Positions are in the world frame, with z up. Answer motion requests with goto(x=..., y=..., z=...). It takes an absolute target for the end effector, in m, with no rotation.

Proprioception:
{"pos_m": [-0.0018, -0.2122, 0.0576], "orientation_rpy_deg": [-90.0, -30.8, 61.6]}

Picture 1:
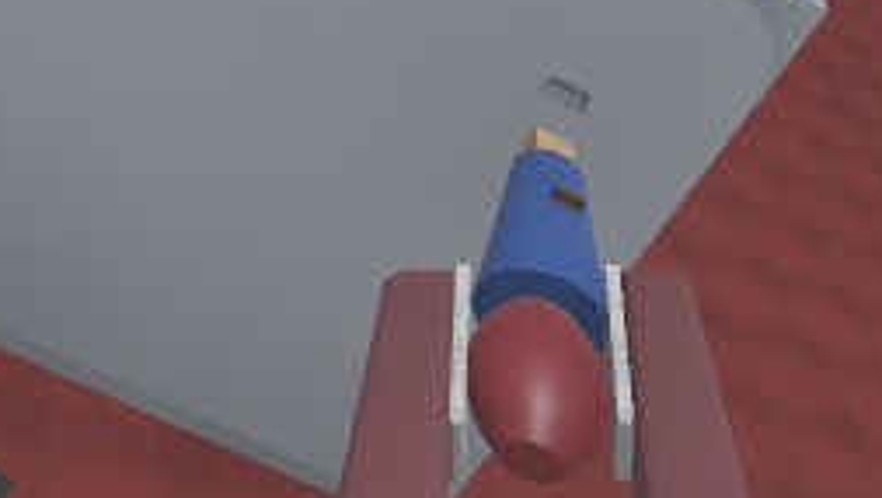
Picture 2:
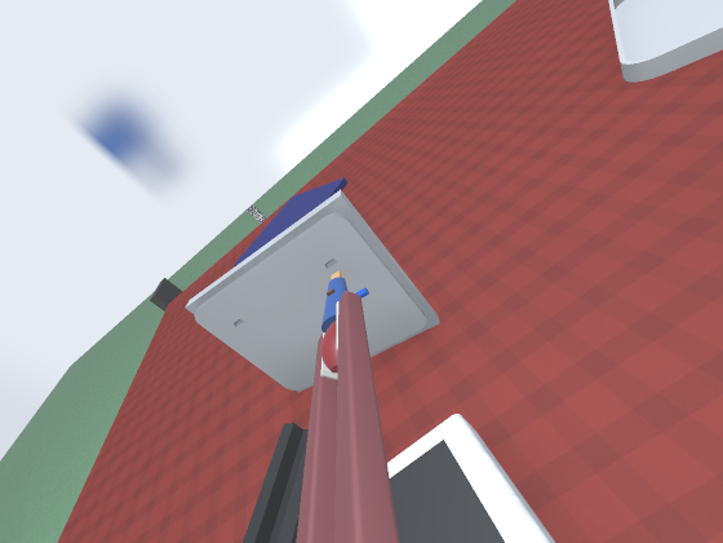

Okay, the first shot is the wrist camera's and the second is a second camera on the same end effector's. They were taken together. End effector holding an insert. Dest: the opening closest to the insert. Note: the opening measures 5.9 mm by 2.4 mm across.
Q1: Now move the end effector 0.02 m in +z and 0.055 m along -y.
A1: goto(x=-0.0018, y=-0.2672, z=0.0776)
